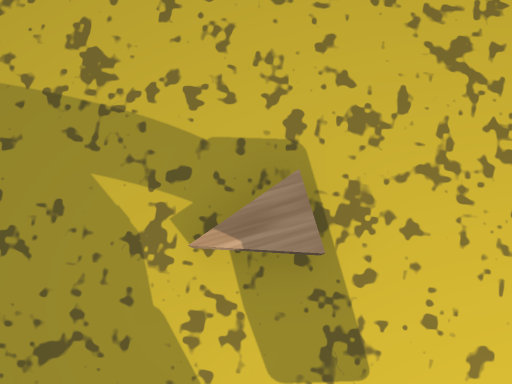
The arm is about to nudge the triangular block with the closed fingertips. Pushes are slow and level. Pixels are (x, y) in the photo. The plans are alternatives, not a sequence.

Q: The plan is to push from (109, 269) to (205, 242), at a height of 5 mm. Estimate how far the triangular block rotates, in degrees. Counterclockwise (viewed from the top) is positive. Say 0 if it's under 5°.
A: 0

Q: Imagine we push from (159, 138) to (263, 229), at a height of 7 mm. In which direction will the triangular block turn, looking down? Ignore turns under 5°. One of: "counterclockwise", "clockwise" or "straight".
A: counterclockwise

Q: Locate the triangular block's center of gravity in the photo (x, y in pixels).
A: (270, 224)

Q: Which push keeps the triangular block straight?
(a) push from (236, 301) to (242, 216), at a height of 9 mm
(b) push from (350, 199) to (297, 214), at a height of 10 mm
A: (b)

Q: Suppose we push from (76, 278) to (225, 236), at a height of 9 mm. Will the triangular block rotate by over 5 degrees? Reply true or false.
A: false

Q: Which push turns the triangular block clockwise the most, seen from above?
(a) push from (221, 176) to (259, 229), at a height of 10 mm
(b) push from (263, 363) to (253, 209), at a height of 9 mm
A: (b)
